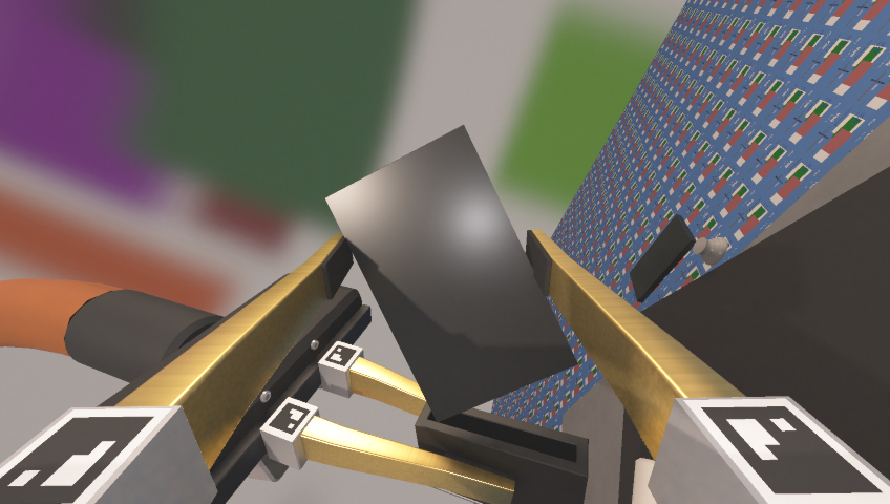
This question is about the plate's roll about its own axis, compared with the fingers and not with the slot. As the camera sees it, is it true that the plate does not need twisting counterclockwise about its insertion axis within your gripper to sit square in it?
No

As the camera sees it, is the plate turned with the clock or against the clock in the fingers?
with

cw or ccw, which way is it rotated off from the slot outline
ccw

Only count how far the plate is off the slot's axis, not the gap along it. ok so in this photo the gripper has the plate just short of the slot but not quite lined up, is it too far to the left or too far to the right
too far to the right

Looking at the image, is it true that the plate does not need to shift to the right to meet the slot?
Yes

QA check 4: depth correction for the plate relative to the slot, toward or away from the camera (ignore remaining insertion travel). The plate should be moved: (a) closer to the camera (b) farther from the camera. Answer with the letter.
a

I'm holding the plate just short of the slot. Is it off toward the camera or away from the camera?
It's off away from the camera.

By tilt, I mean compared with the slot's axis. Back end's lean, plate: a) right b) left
b

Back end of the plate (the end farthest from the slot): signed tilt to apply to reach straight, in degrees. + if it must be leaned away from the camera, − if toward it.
-19°

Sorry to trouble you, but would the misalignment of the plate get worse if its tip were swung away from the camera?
No

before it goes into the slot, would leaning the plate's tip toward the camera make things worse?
yes
